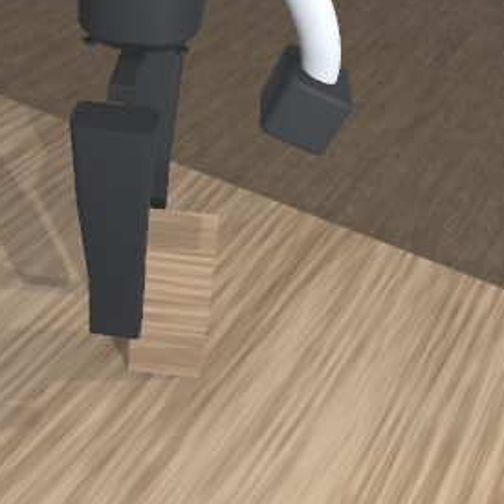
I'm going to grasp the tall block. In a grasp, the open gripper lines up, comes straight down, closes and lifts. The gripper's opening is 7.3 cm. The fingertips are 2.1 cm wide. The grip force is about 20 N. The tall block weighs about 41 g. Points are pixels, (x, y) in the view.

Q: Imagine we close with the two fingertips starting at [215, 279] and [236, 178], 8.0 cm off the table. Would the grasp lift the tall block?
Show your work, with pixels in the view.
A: Way in: clear.
Between the pads: nothing. They close 0.4 cm short of it.
Answer: No.
